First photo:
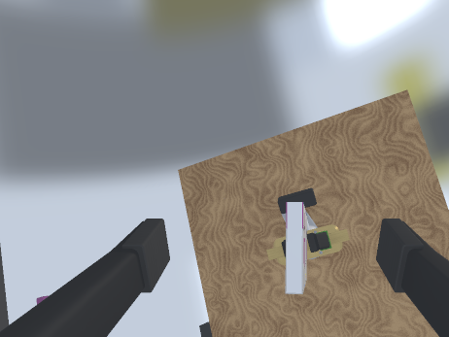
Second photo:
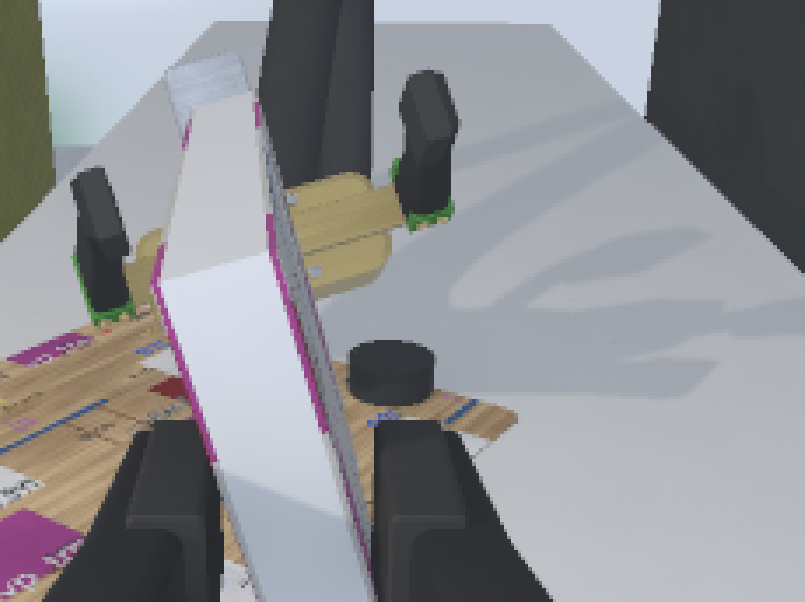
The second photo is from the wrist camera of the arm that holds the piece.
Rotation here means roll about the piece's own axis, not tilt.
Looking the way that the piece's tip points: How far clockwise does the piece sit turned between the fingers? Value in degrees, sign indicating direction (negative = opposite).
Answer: -15
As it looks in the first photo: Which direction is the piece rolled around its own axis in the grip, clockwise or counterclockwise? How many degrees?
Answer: 15° clockwise
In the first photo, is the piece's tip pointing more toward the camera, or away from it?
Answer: Toward
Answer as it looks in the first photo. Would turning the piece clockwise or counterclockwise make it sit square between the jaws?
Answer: Counterclockwise
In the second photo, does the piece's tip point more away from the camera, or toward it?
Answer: Away
